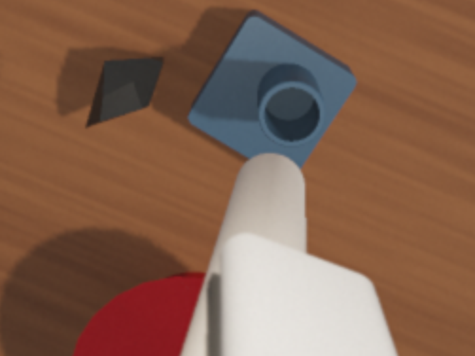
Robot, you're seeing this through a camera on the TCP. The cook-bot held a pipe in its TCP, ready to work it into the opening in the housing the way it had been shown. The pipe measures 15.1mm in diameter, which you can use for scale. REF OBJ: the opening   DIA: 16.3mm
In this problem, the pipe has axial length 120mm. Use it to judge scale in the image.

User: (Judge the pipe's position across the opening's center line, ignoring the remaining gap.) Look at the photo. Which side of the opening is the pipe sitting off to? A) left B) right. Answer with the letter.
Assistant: A
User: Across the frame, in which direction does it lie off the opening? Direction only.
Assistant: left
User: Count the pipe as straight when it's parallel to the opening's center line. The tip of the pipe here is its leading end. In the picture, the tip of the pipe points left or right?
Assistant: right
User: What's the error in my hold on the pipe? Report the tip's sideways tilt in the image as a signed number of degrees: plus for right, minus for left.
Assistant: 3°
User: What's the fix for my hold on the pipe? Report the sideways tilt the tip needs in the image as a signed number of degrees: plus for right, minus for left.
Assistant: -3°
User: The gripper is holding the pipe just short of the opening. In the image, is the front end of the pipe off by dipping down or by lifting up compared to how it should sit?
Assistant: down
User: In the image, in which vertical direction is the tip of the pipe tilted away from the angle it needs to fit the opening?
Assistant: Down
